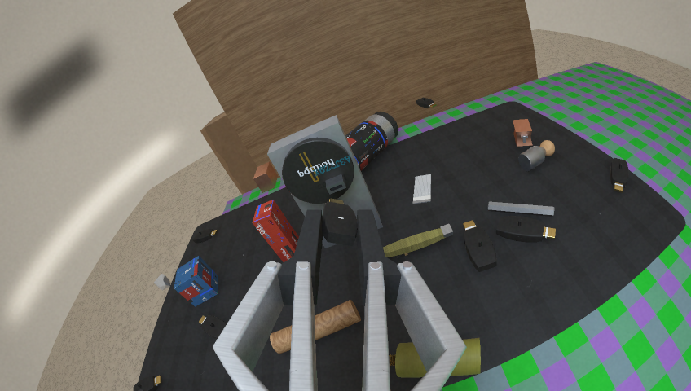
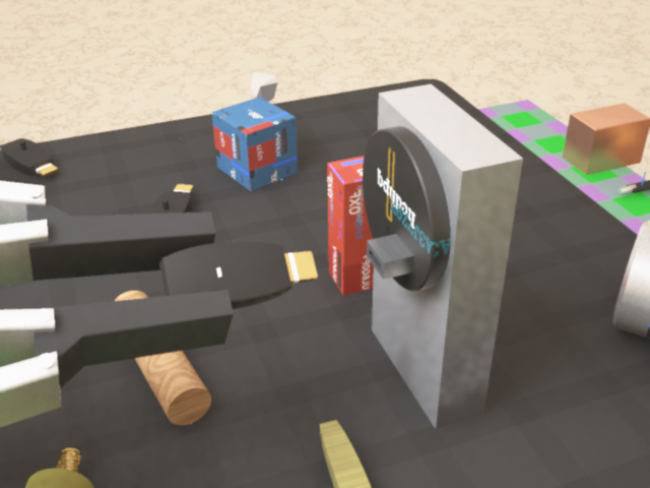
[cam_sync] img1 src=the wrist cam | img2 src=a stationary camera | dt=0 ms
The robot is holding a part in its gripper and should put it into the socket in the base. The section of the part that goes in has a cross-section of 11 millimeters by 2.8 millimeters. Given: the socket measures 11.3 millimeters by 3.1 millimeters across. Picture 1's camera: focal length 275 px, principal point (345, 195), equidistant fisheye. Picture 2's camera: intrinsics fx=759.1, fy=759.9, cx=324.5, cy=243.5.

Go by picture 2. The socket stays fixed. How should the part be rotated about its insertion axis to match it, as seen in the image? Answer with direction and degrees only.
counterclockwise 37 degrees
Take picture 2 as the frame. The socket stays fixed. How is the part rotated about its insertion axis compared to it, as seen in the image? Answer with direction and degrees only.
clockwise 37 degrees
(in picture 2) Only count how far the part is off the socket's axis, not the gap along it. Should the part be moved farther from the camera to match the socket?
Yes
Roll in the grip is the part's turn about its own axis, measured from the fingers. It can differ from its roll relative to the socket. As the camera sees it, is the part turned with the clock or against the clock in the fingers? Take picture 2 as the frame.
with
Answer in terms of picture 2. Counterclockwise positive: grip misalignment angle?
-13°
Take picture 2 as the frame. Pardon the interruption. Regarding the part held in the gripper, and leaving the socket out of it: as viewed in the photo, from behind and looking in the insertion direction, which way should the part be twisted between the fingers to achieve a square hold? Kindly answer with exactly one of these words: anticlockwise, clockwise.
anticlockwise
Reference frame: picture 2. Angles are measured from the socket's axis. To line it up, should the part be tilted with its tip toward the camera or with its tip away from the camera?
Tilt it 8° with its tip toward the camera.
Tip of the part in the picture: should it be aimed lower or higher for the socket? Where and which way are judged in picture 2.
higher
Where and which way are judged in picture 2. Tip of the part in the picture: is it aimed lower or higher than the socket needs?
lower
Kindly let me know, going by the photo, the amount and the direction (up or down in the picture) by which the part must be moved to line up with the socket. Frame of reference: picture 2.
Down, 3 mm
